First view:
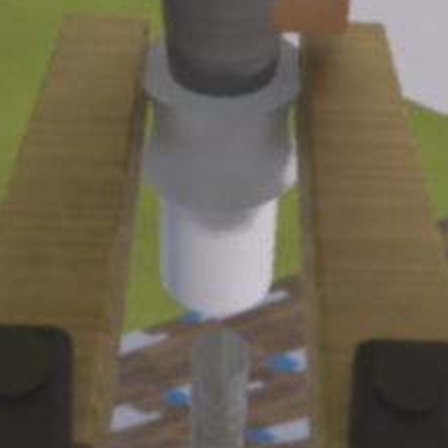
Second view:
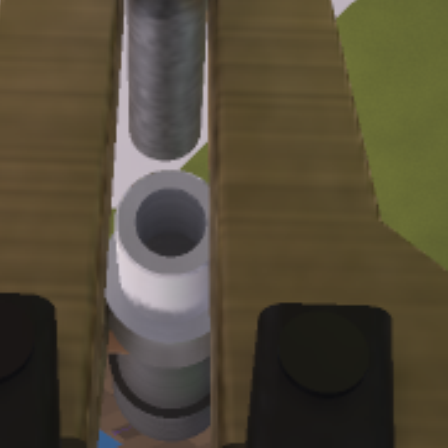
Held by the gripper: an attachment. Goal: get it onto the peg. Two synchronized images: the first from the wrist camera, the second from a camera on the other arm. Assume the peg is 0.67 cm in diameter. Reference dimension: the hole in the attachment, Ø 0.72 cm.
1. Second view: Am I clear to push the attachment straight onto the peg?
No. Tilt the attachment's tail end 7° to the near side, pivoting on its leading end. Move the attachment 0.7 mm left and 1.1 mm to the far side. Then guide it straight on.
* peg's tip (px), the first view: [220, 353]
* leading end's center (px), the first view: [216, 274]
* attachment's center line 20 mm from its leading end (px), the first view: [220, 119]
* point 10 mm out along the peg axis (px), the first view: [222, 300]
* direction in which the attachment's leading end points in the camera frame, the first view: [-0.02, 0.87, 0.50]
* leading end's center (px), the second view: [170, 221]
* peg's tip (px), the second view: [165, 129]
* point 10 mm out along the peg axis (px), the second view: [164, 182]
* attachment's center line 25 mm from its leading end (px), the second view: [170, 297]
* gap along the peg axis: 15.9 mm
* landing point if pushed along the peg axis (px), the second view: [172, 139]
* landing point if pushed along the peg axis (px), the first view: [213, 362]
